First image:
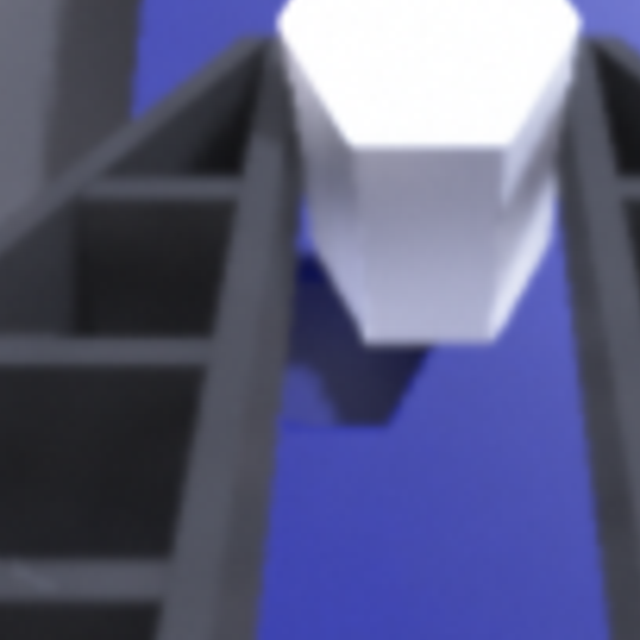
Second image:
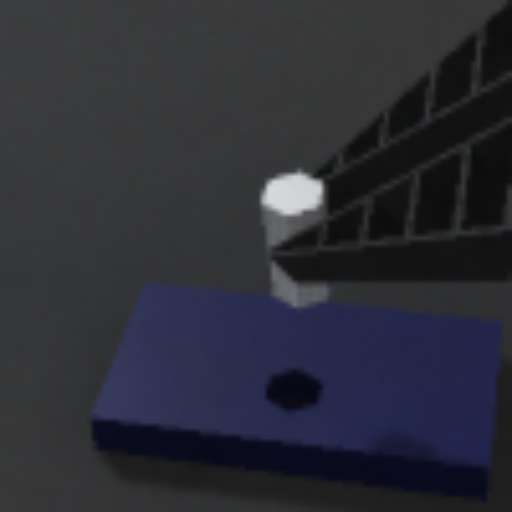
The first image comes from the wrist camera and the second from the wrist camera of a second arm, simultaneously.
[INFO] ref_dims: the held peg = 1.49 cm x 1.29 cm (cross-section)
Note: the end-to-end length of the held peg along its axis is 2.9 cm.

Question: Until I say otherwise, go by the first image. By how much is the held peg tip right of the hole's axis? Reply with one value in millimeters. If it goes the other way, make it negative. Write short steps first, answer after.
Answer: Lower end at [430, 241], hole at [337, 336]
Gap along the axis ≈ 29.8 mm
Pushed straight in, it lands at [402, 361]
Its miss has a component of 64.3 px right
Scale that way ≈ 12.86 px/mm
Offset = 64.3 / 12.86 = 5.0 mm
Answer: 5.0
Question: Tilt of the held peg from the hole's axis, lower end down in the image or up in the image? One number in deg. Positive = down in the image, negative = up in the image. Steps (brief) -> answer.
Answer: Lower end at [430, 241]
20 mm back along its center line: [429, 102]
If it were straight, that would be at [456, 126]
The difference has a component of 23.6 px up in the image
At about 17.49 px/mm, that's 23.6 / 17.49 = 1.3 mm
Its top leans asin(1.3 / 20) = 4° that way, so its lower end points down in the image
Answer: 4
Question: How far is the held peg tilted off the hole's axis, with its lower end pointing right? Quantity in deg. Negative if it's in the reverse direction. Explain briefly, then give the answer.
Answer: Lower end at [430, 241]
20 mm back along its center line: [429, 102]
If it were straight, that would be at [456, 126]
The difference has a component of 26.9 px left
At about 18.38 px/mm, that's 26.9 / 18.38 = 1.5 mm
Its top leans asin(1.5 / 20) = 4° that way, so its lower end points right
Answer: 4
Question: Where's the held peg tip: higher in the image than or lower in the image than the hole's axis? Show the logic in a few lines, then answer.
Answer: Lower end at [430, 241], hole at [337, 336]
Gap along the axis ≈ 29.8 mm
Pushed straight in, it lands at [402, 361]
Its miss has a component of 24.0 px down in the image
Scale that way ≈ 13.12 px/mm
Offset = 24.0 / 13.12 = 1.8 mm
Answer: lower
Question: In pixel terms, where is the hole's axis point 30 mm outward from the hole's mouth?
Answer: [351, 211]
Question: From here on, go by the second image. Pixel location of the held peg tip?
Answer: [303, 286]
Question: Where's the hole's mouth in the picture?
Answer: [294, 389]
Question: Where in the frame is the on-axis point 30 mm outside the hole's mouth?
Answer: [292, 299]
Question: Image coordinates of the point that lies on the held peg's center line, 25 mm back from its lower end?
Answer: [294, 207]
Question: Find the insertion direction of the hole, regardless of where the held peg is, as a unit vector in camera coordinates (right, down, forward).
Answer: [0.01, 0.80, 0.60]
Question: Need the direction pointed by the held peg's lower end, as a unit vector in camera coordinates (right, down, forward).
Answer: [0.09, 0.76, 0.65]
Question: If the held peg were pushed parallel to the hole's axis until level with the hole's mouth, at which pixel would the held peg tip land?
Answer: [304, 376]
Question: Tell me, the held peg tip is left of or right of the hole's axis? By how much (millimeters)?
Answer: right, 2.6 mm
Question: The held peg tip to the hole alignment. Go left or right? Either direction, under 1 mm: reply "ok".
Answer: left
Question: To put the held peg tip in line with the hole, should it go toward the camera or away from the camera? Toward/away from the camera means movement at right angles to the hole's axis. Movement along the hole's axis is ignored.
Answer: toward
